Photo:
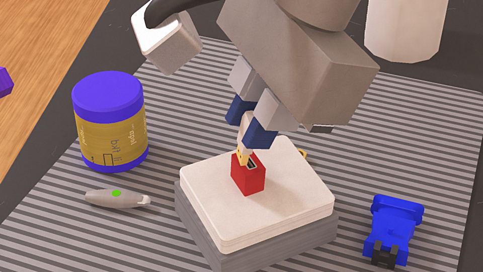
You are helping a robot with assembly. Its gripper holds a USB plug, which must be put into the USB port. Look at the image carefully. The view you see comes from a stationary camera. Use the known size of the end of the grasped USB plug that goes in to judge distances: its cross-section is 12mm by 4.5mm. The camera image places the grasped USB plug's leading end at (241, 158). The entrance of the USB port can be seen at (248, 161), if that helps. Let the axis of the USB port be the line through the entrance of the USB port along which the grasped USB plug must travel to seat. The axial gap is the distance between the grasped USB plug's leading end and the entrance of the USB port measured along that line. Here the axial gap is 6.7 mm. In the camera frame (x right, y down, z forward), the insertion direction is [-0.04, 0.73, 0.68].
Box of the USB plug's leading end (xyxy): [235, 151, 247, 166]
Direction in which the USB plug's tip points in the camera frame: [-0.16, 0.67, 0.73]
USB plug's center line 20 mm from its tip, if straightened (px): (242, 137)
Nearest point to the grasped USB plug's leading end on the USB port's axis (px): (249, 154)
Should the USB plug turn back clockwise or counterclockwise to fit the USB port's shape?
counterclockwise
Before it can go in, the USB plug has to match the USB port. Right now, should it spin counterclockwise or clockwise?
counterclockwise
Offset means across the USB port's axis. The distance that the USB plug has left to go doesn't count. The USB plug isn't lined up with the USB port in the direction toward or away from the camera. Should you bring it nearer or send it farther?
Farther
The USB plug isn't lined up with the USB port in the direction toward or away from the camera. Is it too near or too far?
Too near
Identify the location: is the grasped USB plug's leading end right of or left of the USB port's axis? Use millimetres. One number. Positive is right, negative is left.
-5
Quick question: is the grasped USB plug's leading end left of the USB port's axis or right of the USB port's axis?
Left
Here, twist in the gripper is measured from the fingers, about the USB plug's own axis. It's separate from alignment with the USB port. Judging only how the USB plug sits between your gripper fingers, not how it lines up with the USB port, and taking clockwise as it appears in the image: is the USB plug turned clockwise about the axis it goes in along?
Yes
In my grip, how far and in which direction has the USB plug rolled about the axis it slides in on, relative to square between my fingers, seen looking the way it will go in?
10.6° clockwise
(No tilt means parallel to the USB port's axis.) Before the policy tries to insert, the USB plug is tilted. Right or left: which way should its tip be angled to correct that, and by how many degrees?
Right, 6.8 degrees
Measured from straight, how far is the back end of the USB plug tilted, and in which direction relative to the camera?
4.0°, toward the camera
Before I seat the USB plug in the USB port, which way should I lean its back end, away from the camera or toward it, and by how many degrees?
Away from the camera, by 4.0 degrees.
